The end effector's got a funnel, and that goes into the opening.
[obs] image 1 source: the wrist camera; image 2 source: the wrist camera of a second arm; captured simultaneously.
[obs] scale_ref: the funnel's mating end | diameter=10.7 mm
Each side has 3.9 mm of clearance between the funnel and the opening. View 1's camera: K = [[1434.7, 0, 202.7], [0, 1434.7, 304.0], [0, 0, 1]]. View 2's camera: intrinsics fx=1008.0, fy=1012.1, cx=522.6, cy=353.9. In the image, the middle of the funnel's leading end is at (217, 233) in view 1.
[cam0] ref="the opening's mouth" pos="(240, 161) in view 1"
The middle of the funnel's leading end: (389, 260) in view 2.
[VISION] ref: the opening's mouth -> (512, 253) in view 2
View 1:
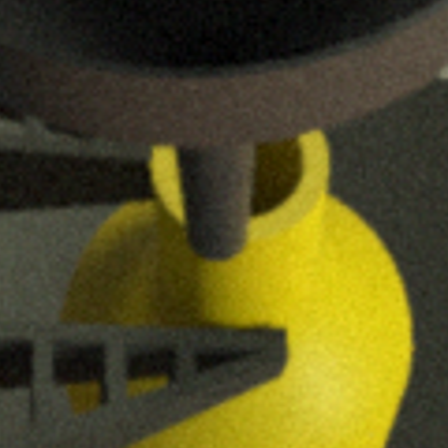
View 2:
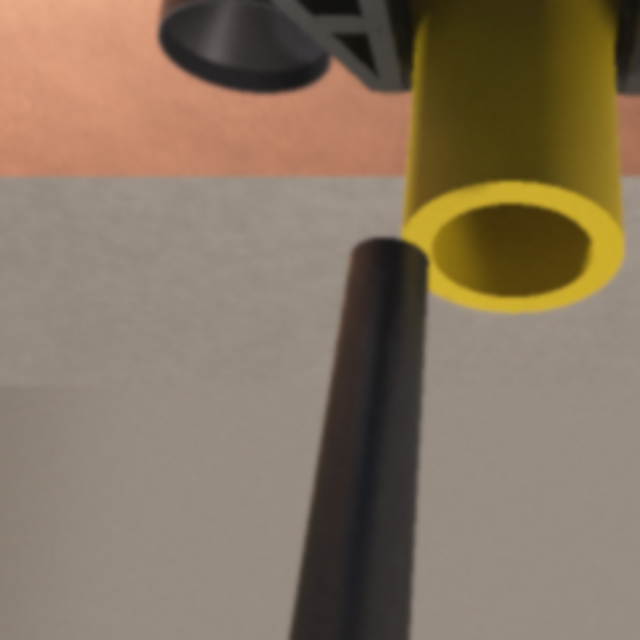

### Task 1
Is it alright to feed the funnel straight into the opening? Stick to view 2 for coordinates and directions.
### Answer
No. Shift the funnel 13 mm right and 3 mm away from the camera. Then push it straight in.
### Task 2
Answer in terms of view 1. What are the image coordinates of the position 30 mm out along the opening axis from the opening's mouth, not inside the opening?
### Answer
(244, 44)
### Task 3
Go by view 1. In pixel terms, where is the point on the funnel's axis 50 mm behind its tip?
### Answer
(209, 30)
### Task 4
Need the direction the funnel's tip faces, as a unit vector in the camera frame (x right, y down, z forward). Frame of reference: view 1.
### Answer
[0.03, 0.38, 0.93]
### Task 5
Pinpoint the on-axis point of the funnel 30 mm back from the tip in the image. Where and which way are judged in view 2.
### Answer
(362, 525)
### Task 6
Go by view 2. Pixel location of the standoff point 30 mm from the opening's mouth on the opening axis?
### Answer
(510, 503)
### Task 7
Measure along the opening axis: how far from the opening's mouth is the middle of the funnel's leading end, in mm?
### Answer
4 mm
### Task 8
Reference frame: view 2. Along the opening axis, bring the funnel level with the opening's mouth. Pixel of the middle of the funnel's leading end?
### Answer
(392, 229)
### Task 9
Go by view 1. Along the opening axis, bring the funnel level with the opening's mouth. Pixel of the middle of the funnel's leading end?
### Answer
(217, 246)
